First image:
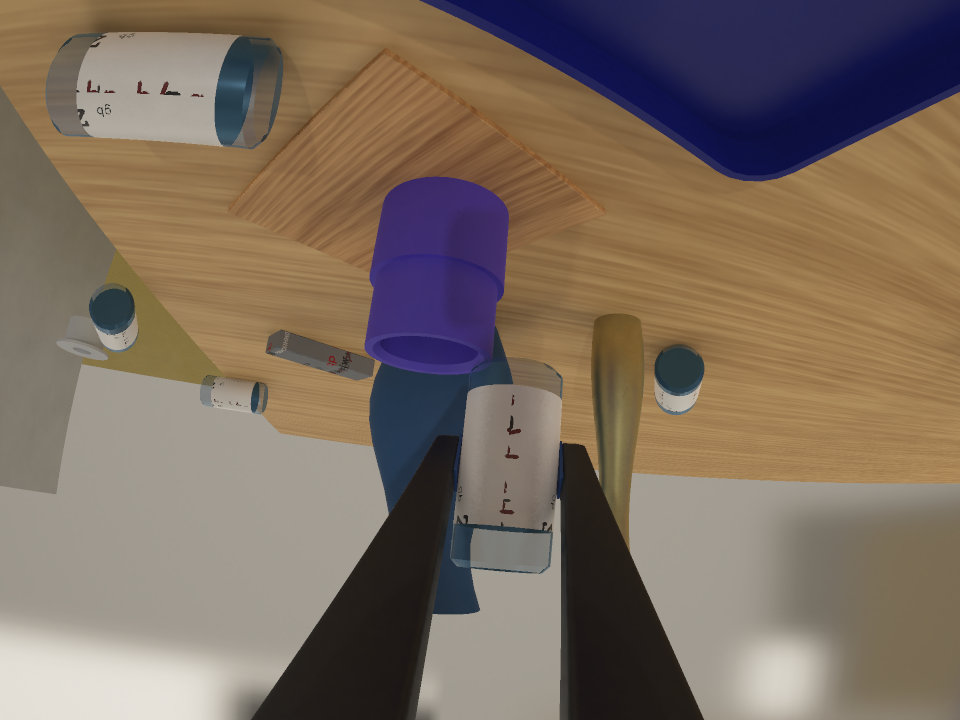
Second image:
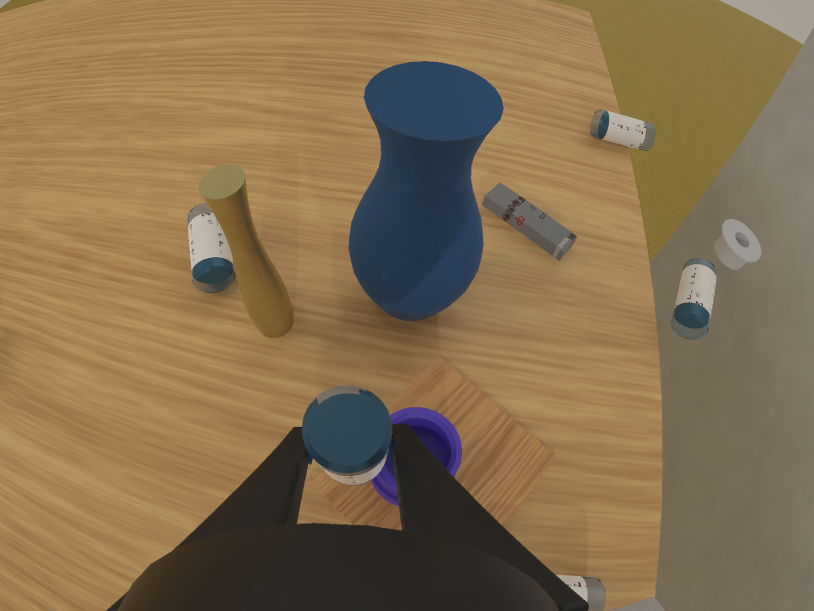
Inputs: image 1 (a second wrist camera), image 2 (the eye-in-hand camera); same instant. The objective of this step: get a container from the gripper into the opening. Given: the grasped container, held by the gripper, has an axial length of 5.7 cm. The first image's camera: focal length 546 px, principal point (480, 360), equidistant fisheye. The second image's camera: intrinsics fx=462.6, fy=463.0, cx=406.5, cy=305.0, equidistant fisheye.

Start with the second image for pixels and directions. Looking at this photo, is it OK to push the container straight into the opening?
No. Swing the container's tail end 2.6 degrees toward the top of the picture, pivoting on its leading end. Shift the container 26.7 mm right and 2.7 mm toward the top of the picture. Then push it straight in.
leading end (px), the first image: (516, 371)
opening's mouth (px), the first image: (428, 355)
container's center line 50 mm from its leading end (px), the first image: (501, 544)
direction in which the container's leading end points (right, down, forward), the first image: [0.10, -0.93, 0.35]
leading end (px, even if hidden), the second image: (353, 453)
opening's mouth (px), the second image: (417, 450)
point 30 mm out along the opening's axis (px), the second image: (423, 434)
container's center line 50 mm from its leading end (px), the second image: (347, 431)
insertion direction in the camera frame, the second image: [-0.06, 0.48, 0.87]
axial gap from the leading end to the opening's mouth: 3.4 mm
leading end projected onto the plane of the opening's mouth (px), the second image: (353, 455)
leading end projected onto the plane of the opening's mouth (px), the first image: (517, 360)
